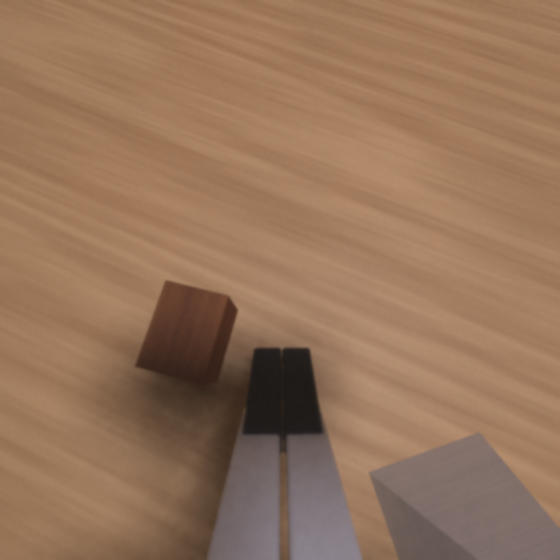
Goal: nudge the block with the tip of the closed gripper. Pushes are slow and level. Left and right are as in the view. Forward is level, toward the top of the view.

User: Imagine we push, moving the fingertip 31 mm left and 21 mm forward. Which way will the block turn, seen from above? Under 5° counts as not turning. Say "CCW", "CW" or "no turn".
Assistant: CCW

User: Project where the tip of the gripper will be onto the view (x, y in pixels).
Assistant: (191, 294)

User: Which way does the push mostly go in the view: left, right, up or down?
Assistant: left

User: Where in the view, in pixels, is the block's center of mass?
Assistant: (193, 334)

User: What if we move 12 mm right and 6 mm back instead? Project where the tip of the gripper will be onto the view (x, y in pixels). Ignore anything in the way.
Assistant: (319, 375)

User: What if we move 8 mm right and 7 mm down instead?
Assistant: (305, 357)

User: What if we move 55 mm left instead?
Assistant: (115, 356)

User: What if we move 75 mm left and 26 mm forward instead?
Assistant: (66, 281)
